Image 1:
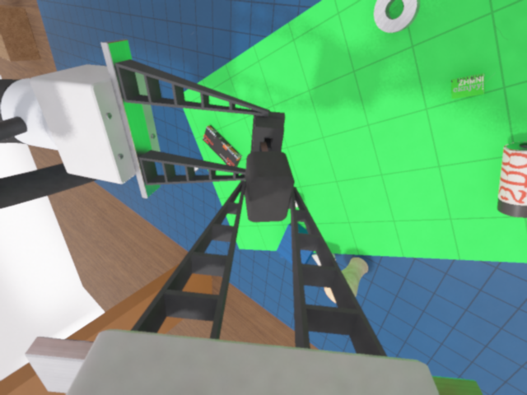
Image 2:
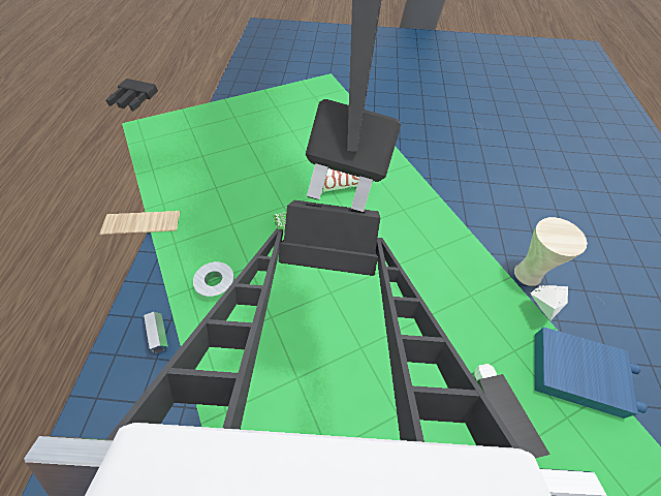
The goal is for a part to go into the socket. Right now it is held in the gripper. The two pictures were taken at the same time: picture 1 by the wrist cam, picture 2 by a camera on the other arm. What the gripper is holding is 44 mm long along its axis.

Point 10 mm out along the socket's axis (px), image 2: (337, 188)
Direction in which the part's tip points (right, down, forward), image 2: [-0.27, 0.96, 0.12]
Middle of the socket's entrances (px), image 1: (266, 157)
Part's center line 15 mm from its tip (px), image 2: (343, 174)

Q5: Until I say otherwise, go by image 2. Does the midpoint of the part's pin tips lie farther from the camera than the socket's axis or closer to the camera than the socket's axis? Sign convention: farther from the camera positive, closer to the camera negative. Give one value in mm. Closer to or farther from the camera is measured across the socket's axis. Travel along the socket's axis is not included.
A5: -4

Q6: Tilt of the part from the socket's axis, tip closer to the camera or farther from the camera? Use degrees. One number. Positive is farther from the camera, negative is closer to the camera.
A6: -8.4

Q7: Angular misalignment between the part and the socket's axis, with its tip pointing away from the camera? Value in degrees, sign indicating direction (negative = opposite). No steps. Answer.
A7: -8.4

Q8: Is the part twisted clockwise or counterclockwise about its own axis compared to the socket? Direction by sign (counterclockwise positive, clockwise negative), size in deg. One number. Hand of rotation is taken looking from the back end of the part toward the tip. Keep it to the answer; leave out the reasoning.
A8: 0.5
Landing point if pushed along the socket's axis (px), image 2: (334, 209)

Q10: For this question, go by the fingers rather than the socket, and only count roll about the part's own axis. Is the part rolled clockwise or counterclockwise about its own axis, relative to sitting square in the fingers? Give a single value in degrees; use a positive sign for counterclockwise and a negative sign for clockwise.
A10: -0.1
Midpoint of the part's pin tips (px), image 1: (260, 158)
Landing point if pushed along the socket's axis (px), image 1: (260, 156)
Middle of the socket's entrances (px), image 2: (334, 208)
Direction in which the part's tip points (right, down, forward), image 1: [-0.14, -0.70, 0.70]

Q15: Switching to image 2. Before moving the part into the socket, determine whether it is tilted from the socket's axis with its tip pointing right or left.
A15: Left

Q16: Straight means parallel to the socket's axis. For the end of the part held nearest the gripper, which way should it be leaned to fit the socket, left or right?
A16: left
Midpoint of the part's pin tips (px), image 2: (334, 204)
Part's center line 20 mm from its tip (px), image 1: (264, 177)
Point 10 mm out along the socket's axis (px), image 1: (266, 164)
